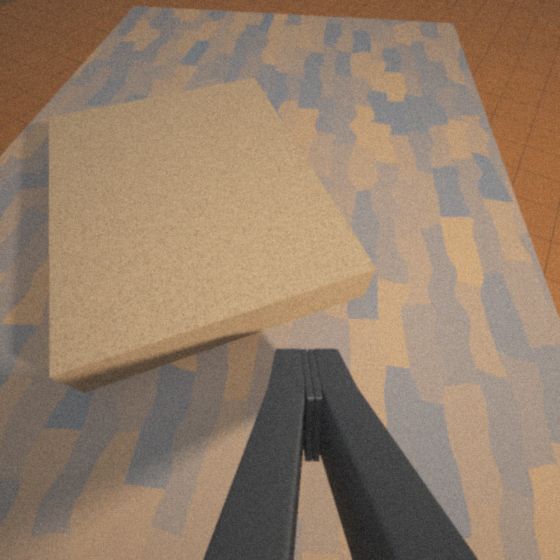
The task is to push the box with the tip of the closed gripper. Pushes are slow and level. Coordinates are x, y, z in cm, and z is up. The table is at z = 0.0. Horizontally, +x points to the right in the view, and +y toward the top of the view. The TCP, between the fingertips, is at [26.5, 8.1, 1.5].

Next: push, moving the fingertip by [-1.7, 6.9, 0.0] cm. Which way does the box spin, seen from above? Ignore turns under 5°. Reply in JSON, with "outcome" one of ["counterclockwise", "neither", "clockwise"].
{"outcome": "counterclockwise"}

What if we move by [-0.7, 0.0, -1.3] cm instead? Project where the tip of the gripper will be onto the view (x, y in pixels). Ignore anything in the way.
[286, 384]
